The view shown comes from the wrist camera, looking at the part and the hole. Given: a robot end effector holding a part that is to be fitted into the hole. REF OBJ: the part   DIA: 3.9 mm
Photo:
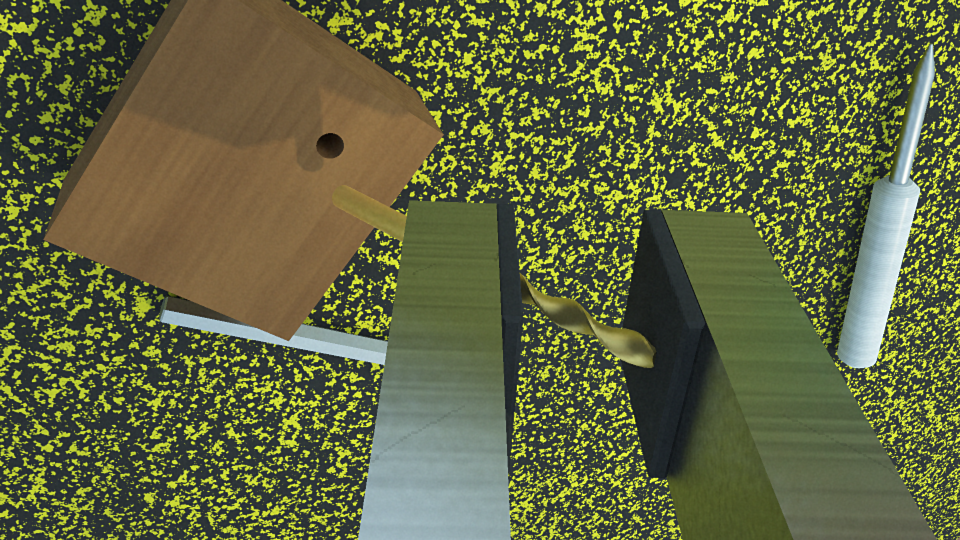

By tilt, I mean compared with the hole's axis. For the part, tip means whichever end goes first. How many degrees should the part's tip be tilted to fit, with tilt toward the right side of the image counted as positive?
29°
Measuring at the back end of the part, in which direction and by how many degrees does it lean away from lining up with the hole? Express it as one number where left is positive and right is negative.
-29°
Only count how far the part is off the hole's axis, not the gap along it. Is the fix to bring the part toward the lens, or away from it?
Toward the lens, 6 mm.
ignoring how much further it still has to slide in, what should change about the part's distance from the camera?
make it closer
